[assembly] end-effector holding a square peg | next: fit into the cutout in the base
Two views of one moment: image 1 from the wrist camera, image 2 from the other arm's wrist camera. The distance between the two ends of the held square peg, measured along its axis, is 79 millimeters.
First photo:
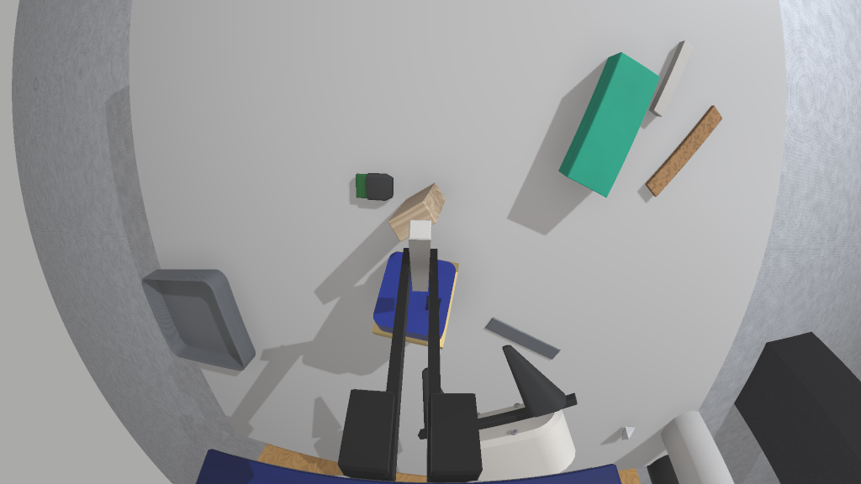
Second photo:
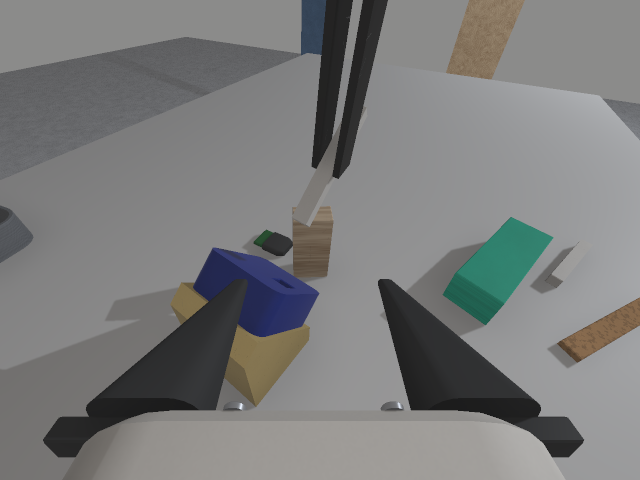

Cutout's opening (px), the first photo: [432, 303]
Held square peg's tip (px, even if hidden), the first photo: [420, 284]
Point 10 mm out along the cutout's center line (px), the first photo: [432, 300]
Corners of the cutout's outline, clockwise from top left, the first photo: [426, 295], [440, 298], [437, 312], [423, 309]
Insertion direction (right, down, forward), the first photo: [-0.03, 0.44, 0.90]
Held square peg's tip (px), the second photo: [300, 223]
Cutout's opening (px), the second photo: [283, 283]
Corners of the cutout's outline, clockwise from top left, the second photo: [272, 278], [281, 279], [294, 287], [286, 287]
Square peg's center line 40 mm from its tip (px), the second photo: [330, 165]
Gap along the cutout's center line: 36.7 mm
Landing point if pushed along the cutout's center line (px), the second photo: [273, 275]
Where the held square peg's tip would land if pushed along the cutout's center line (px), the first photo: [420, 299]

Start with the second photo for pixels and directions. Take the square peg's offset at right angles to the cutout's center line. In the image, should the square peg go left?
No

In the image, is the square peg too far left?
Yes

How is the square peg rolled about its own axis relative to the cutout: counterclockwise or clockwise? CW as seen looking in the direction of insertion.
Counterclockwise

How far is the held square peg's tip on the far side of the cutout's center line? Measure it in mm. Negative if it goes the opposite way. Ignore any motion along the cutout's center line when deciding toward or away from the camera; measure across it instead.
5.8

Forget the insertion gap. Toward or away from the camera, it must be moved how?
Toward the camera

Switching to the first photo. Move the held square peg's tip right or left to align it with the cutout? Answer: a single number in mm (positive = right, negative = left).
9.2

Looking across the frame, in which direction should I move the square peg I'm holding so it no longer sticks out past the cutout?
To the right.

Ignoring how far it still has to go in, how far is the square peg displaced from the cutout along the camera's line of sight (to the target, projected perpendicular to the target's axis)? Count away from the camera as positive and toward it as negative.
+3.2 mm
